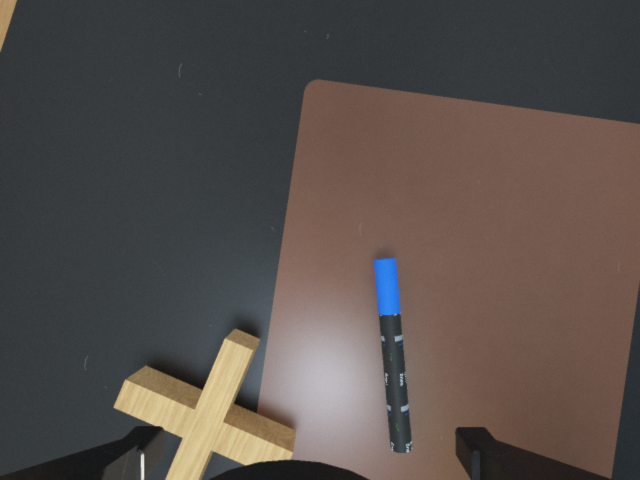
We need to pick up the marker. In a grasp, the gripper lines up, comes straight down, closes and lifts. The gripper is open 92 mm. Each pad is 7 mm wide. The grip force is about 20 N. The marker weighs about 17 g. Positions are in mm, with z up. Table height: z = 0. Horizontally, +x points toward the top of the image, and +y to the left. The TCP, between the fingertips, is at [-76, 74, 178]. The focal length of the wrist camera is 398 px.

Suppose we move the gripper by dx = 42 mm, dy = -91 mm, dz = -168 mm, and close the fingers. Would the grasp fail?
Yes.

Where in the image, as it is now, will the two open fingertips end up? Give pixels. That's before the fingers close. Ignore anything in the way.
[380, 271] and [506, 270]

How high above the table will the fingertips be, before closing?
10 mm
